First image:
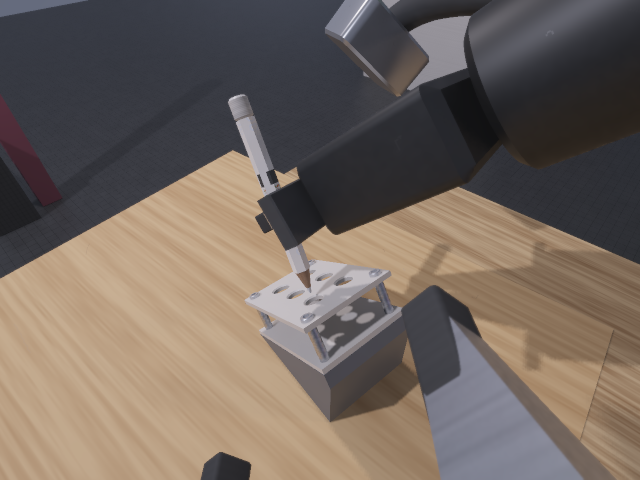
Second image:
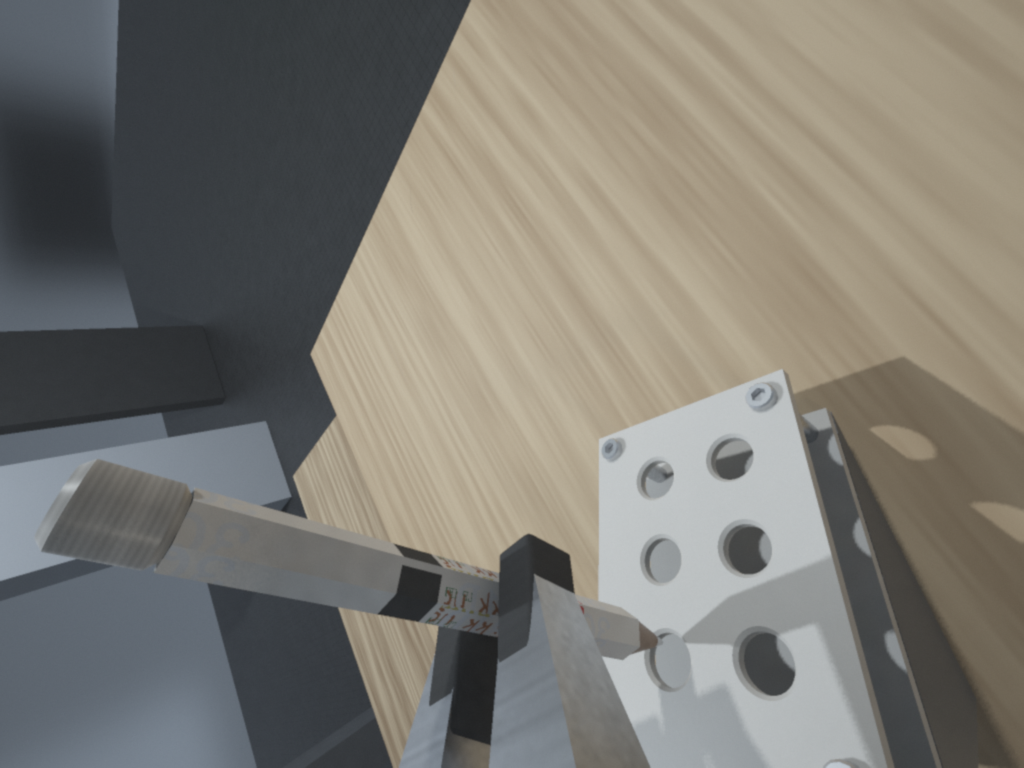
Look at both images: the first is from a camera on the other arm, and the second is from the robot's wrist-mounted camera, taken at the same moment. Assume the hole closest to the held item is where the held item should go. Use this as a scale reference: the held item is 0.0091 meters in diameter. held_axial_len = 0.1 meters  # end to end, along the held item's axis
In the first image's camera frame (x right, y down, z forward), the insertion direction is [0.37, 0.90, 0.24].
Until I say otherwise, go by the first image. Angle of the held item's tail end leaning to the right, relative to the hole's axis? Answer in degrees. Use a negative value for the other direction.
3
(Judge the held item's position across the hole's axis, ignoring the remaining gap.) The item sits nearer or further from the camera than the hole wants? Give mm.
Further, 2.8 mm.
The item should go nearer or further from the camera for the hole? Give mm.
Nearer, 2.8 mm.
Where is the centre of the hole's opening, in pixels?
(313, 299)
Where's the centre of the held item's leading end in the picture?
(310, 292)
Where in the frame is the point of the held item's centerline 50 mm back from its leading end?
(276, 201)
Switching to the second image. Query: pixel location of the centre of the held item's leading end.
(661, 642)
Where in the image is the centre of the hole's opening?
(667, 659)
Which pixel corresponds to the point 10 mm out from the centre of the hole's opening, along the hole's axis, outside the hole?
(636, 652)
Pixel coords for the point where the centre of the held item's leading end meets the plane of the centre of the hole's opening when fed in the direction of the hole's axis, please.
(670, 644)
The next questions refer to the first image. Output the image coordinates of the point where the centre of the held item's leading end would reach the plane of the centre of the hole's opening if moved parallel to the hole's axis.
(312, 297)
